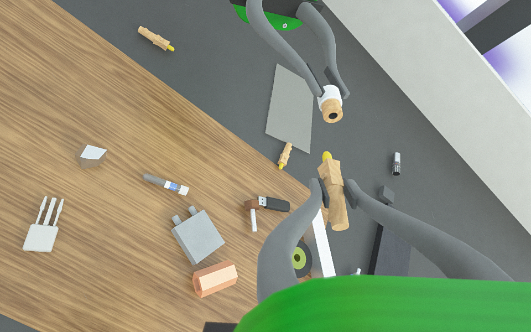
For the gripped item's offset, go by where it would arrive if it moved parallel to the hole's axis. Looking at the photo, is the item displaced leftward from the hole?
Yes
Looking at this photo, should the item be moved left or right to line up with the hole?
It should be moved right.
